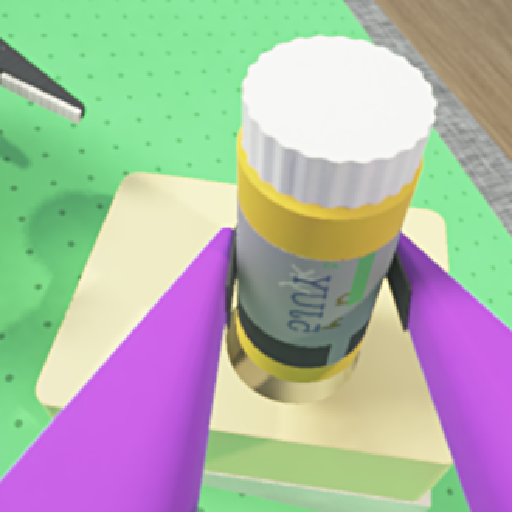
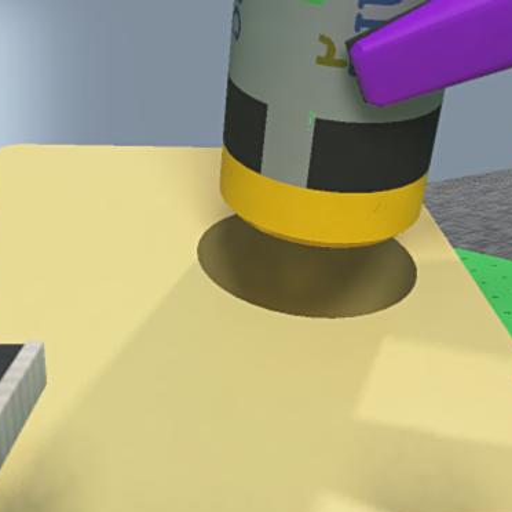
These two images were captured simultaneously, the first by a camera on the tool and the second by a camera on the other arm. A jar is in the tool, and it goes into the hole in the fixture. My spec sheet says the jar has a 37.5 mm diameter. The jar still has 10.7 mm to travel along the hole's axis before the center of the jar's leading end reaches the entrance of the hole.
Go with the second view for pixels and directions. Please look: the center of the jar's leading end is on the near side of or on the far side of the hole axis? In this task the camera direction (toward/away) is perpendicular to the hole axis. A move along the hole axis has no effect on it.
Far side

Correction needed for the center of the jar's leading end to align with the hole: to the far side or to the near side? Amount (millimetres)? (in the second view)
Near side, 2 mm

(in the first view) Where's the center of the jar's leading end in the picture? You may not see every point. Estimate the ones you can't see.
[300, 324]

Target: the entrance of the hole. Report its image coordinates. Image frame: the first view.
[293, 336]

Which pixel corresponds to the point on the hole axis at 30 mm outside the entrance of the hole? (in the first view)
[301, 285]

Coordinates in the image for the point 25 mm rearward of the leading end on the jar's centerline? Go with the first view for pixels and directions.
[308, 278]

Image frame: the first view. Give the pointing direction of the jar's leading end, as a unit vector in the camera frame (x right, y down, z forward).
[-0.06, 0.67, 0.74]

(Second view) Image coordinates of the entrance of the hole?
[307, 258]

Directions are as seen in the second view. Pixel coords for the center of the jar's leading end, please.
[319, 203]

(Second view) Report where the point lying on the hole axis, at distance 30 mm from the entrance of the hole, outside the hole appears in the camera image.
[328, 108]

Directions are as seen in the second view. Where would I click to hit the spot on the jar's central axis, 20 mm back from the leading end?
[333, 101]

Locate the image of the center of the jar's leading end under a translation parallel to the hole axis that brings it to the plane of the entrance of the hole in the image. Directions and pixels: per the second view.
[311, 254]

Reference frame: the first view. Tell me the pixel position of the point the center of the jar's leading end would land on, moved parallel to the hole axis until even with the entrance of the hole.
[297, 341]
